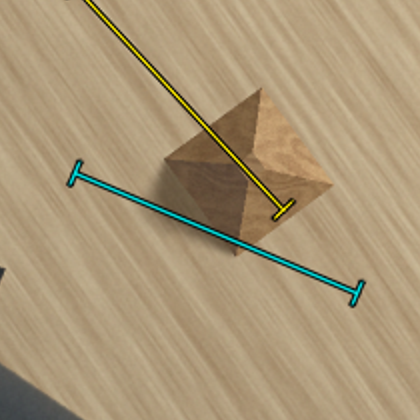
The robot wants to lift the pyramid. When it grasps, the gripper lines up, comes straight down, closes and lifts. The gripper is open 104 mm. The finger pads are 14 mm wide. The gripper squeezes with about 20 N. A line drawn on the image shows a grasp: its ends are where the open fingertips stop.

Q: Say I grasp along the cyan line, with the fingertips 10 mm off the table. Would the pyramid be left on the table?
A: Yes.
